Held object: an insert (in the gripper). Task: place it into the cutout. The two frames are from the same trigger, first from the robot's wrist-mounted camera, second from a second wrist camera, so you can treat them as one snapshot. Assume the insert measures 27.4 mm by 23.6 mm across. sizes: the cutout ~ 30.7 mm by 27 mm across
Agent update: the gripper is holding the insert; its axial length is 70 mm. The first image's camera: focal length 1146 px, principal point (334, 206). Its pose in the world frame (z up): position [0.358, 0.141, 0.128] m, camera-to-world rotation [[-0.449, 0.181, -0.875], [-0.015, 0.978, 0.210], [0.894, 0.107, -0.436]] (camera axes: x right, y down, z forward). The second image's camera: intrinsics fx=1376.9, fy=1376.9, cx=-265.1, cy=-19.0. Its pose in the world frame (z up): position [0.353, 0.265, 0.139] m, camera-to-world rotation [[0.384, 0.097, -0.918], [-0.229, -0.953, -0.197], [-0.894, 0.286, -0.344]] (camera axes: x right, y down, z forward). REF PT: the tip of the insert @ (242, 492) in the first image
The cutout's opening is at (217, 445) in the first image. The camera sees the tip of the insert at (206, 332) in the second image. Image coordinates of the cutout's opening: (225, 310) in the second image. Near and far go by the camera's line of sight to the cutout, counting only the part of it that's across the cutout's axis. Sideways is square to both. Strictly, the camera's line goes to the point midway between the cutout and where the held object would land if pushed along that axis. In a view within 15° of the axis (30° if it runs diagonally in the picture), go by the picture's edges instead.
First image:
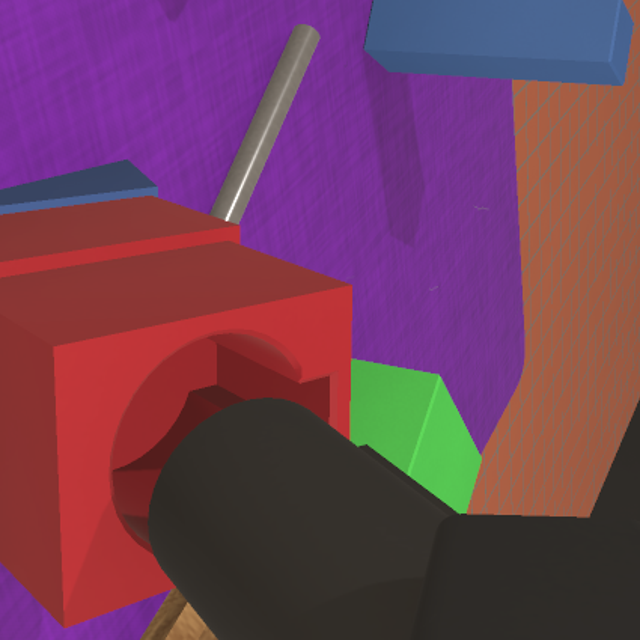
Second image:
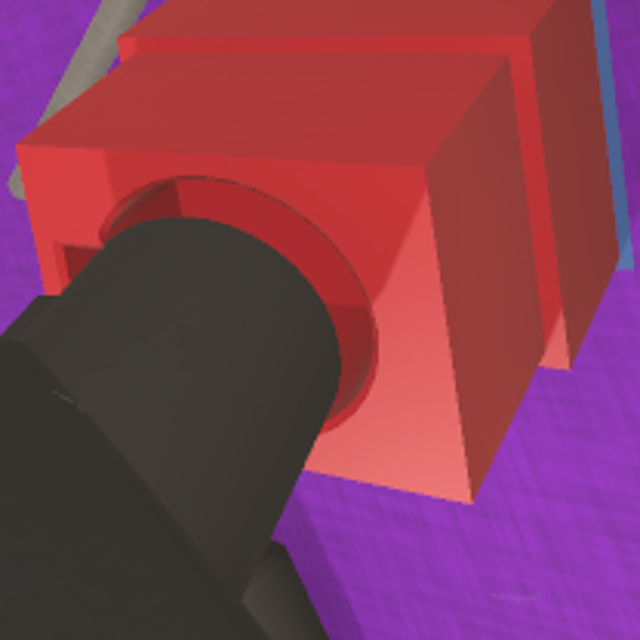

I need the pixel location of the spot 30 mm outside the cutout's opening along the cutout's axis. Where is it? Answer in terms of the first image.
(383, 547)
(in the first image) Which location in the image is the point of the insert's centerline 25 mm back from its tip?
(363, 610)
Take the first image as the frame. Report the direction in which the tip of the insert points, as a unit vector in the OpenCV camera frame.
[-0.52, -0.24, 0.82]
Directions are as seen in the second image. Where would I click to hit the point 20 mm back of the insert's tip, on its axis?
(133, 442)
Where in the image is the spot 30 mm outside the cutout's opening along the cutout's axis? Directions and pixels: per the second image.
(80, 481)
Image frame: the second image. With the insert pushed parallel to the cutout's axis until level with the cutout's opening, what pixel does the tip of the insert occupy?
(241, 291)
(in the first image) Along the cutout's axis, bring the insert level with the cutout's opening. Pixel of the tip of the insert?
(204, 467)
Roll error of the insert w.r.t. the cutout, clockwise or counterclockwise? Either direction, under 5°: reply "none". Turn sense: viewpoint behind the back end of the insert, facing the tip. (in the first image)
none
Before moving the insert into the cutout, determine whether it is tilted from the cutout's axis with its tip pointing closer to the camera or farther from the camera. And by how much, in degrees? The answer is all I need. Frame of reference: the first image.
Farther, 3.2°
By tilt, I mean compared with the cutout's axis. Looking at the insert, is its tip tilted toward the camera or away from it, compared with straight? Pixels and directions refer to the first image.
away
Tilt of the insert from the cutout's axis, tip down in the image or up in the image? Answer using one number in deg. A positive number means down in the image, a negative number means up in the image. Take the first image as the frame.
-6.7
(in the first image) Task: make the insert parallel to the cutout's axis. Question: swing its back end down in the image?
No
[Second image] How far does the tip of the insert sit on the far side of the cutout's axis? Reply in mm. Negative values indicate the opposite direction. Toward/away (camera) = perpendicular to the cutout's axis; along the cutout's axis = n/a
-3
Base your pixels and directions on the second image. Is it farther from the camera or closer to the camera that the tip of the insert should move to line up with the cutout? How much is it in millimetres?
Farther, 3 mm
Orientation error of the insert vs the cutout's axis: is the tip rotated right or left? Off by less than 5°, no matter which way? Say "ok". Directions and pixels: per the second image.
ok
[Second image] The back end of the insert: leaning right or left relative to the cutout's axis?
Right
